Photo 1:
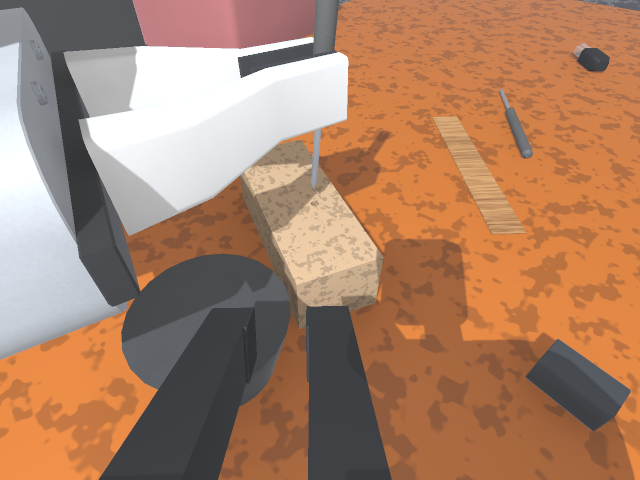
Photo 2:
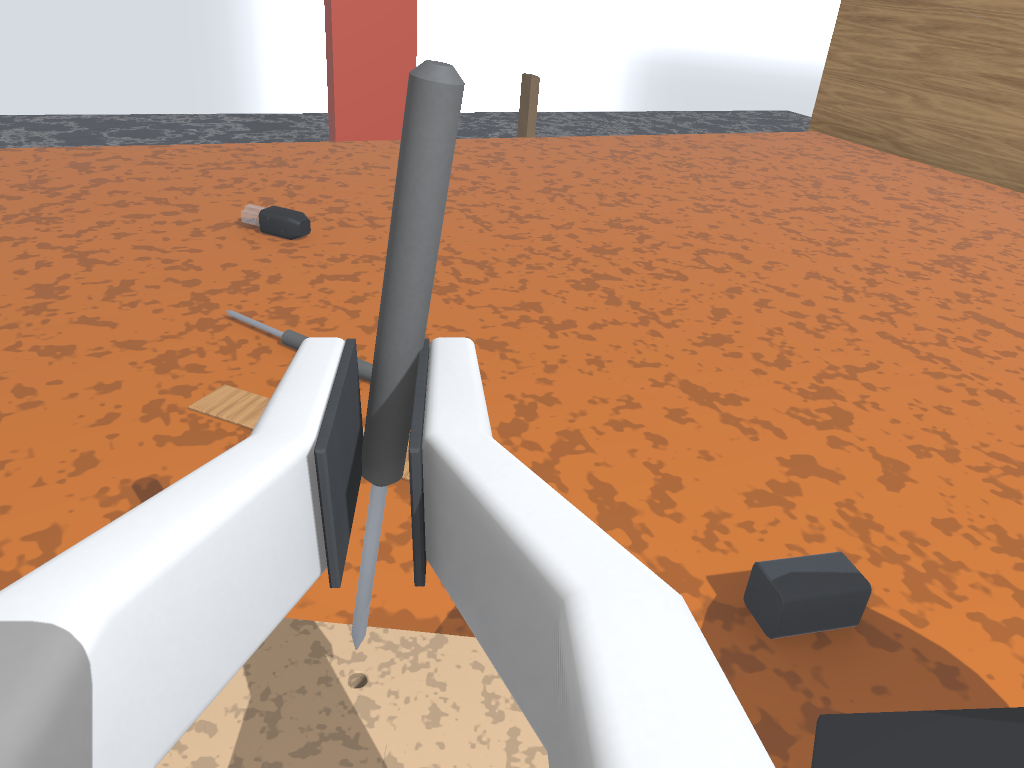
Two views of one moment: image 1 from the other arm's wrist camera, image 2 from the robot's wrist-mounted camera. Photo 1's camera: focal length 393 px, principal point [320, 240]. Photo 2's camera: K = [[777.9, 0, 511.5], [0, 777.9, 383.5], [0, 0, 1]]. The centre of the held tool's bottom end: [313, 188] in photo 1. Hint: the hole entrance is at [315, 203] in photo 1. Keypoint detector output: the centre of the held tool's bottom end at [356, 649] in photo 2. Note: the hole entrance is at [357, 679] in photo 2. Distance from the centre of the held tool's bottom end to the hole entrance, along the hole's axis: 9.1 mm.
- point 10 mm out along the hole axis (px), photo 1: [314, 186]
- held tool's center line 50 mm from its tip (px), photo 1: [321, 85]
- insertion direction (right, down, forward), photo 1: [0.00, 0.70, 0.71]
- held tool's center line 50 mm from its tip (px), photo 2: [388, 420]
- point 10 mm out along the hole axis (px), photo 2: [356, 642]
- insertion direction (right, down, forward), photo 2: [-0.08, 0.87, 0.49]
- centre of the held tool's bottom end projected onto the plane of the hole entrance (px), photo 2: [357, 682]
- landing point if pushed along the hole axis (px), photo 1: [313, 203]
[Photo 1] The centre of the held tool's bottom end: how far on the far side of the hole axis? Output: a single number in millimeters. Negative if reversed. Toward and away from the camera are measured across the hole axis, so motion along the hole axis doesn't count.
0
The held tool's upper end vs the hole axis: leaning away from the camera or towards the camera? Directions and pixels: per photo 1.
towards
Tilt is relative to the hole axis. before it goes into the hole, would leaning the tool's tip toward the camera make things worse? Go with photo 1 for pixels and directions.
no
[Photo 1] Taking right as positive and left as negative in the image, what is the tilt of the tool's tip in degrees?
-4°
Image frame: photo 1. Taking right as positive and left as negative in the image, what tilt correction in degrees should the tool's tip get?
4°
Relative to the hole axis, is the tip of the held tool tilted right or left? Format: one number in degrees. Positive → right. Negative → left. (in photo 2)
-7
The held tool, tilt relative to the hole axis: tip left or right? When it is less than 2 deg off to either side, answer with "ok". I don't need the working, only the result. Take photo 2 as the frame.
left
